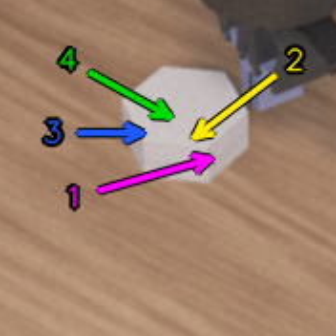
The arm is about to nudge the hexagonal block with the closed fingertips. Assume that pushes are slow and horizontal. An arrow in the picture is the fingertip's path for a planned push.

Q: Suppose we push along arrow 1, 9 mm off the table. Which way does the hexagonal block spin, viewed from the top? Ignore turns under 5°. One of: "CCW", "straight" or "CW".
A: CCW
